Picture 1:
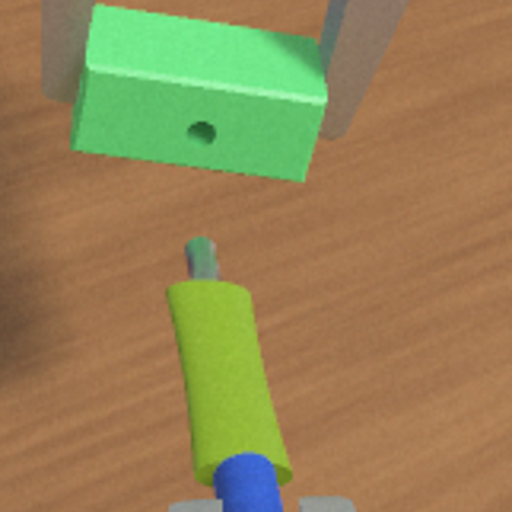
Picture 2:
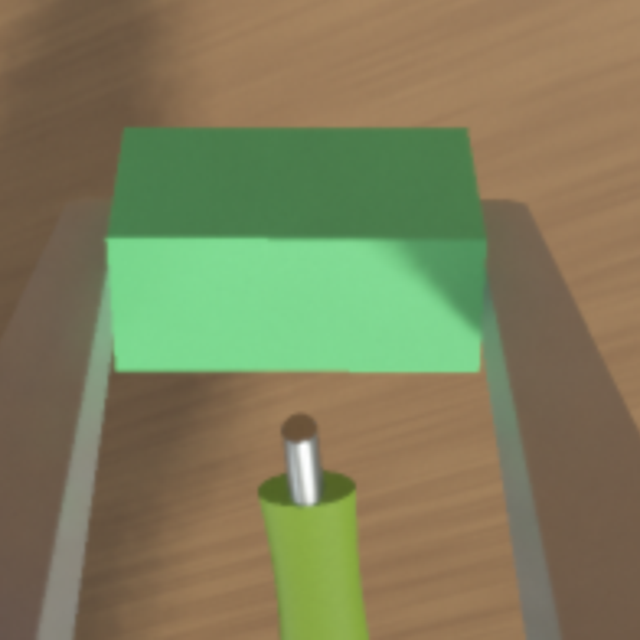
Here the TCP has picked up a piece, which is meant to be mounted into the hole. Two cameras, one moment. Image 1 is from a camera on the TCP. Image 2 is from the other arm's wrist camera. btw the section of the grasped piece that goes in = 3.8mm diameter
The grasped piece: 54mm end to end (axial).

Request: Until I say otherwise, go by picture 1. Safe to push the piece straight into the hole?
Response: No. Tilt the piece's back end 5° to the left, pivoting on its leading end. Shift the piece 1.1 mm to the right and 2.9 mm nearer to the camera. Then push it straight in.
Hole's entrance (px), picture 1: (201, 134)
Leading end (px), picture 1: (199, 248)
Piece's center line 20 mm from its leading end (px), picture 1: (222, 365)
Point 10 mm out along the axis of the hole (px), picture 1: (204, 179)
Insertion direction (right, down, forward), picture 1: [-0.07, -0.48, 0.87]
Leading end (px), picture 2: (299, 428)
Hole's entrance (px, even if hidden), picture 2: (302, 305)
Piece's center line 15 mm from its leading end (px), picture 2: (311, 533)
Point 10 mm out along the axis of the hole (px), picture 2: (303, 382)
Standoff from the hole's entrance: 19.8 mm
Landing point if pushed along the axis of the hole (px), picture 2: (298, 280)
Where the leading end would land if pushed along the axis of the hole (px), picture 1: (194, 152)
